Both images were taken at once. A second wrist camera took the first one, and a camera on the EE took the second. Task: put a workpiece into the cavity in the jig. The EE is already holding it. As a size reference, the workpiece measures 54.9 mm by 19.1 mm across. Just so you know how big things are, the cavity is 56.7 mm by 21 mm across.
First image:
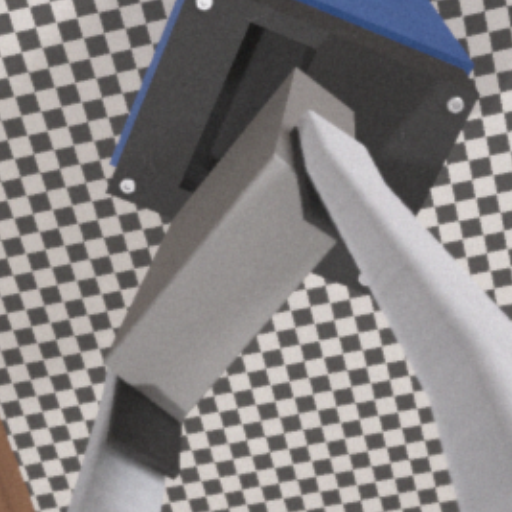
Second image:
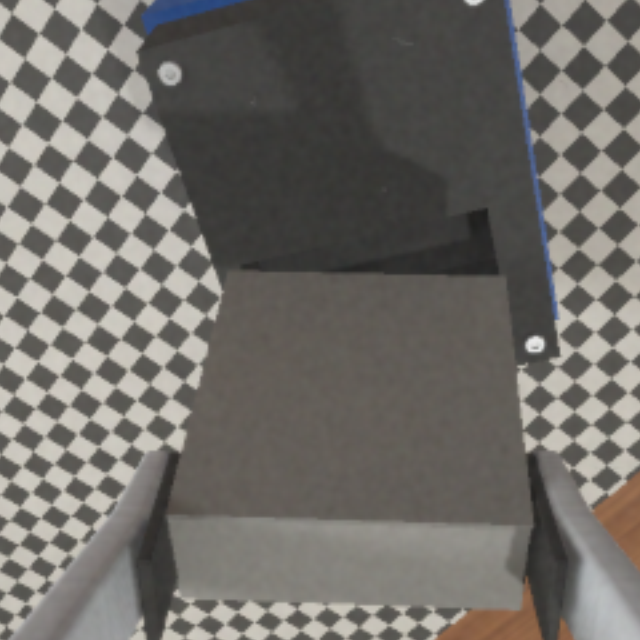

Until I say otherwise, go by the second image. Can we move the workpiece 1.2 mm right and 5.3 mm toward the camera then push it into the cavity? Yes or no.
No. That move goes the wrong way. Tilt the workpiece's back end 7° toward the camera, pivoting on its leading end. Roll it 14° counterclockwise, as seen from its back end. Shift the workpiece 1.2 mm right and 5.3 mm away from the camera. Then push it straight in.

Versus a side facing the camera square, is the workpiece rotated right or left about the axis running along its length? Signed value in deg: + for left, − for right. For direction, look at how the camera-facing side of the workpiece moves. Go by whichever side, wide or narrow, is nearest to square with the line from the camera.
3
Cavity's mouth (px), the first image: (246, 120)
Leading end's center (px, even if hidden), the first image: (261, 166)
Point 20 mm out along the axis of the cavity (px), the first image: (243, 147)
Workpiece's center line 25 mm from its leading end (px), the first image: (250, 202)
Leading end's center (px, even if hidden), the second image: (366, 313)
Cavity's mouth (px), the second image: (372, 279)
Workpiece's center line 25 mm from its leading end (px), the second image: (360, 388)
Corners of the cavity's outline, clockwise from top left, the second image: (239, 265), (487, 207), (503, 293), (267, 344)
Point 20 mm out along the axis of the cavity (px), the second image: (371, 320)
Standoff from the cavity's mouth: 27.2 mm
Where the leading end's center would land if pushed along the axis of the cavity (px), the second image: (367, 257)
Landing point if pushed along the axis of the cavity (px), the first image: (262, 127)

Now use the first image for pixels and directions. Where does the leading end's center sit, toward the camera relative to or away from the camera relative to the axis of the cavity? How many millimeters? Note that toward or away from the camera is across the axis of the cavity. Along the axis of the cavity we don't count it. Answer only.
Away, 1.9 mm
